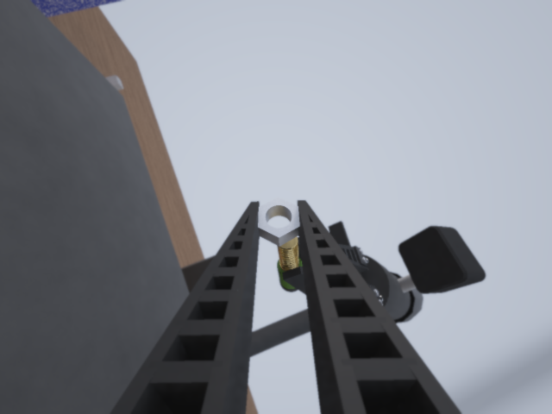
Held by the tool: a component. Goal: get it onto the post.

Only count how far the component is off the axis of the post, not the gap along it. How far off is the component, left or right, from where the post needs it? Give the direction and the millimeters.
3.4 mm left

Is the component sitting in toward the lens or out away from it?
out

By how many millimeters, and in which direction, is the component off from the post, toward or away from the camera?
2.0 mm away from the camera

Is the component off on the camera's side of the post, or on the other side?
the other side

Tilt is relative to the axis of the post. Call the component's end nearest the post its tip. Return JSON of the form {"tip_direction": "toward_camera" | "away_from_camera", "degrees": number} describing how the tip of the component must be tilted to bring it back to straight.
{"tip_direction": "toward_camera", "degrees": 9}

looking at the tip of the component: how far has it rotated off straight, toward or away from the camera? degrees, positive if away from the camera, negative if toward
+9°
